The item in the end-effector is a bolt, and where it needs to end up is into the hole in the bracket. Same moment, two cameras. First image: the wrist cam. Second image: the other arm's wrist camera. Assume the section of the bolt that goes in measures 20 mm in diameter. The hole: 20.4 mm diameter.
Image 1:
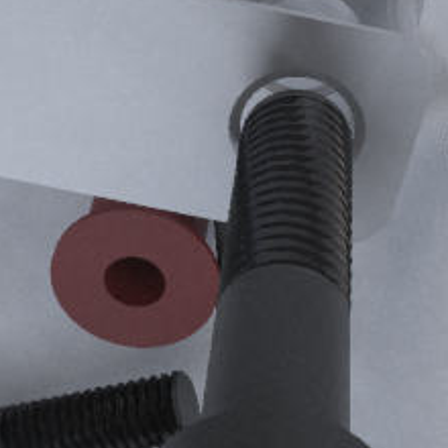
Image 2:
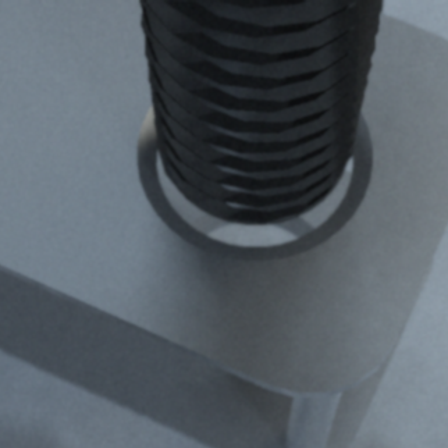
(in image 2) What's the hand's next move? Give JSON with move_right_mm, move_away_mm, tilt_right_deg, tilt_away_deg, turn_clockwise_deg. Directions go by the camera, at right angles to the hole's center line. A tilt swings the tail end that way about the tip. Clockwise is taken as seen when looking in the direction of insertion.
{"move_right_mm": 0.0, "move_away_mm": 0.0, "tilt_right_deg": 0, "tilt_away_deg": 0, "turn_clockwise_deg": 0}
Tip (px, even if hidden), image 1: [296, 137]
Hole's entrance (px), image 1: [296, 130]
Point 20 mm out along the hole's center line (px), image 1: [292, 191]
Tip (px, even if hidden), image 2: [255, 142]
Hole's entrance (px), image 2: [255, 153]
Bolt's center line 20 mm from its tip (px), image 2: [259, 14]
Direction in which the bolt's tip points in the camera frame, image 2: [-0.01, 0.30, 0.95]
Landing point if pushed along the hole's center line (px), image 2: [255, 153]
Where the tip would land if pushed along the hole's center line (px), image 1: [296, 130]
